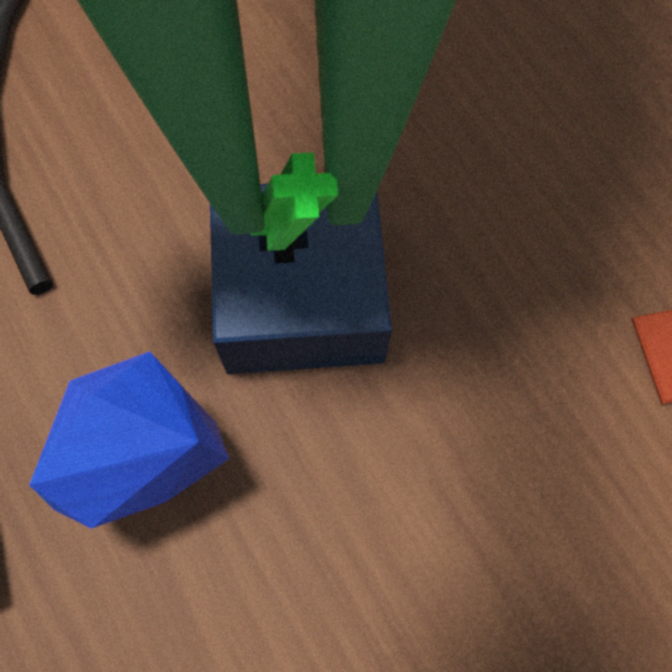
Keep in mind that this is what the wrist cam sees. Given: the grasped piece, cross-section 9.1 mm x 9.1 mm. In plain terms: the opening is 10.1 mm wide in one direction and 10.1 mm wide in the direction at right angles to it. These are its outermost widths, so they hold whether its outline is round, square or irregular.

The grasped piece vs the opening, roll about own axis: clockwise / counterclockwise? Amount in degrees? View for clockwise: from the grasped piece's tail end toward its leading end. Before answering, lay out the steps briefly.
Across its leading end, its midline runs from (250, 227) to (298, 225)
Matched to the opening, that would run from (250, 226) to (298, 225)
So it's rolled about 1° counterclockwise
=> 1° counterclockwise

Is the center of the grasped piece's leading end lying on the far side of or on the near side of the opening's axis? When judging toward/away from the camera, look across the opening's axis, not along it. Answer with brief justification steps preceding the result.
Leading end at (274, 226), opening at (283, 240)
Gap along the axis ≈ 12.7 mm
Pushed straight in, it lands at (278, 254)
Its miss has a component of 13.2 px to the near side
Scale that way ≈ 4.42 px/mm
Offset = 13.2 / 4.42 = 3.0 mm
=> Near side

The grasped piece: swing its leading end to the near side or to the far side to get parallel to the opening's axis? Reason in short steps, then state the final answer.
Leading end at (274, 226)
30 mm back along its center line: (295, 198)
If it were straight, that would be at (261, 137)
The difference has a component of 57.6 px to the near side
At about 5.71 px/mm, that's 57.6 / 5.71 = 10.1 mm
Its tail end leans asin(10.1 / 30) = 20° that way, so its leading end points to the far side
=> Near side

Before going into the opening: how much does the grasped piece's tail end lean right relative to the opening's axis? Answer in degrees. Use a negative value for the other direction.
7
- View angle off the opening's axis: 26°
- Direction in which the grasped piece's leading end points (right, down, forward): [-0.18, 0.01, 0.98]
